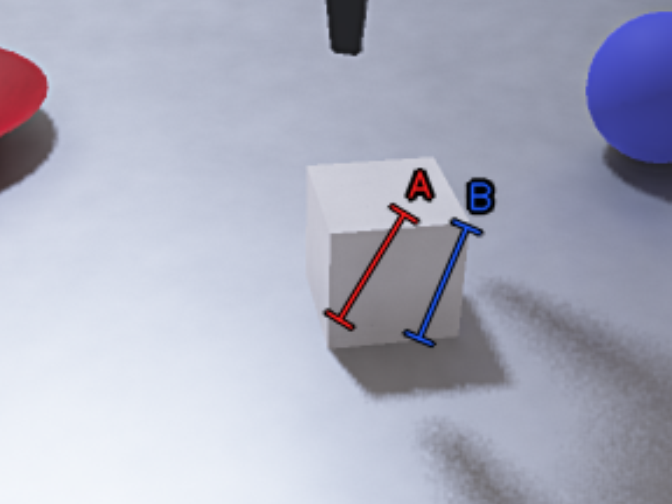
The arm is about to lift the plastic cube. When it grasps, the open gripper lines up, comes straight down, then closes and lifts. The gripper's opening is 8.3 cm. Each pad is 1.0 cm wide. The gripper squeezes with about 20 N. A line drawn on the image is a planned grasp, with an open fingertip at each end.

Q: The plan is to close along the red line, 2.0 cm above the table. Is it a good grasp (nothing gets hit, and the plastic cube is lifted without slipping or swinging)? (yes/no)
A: yes
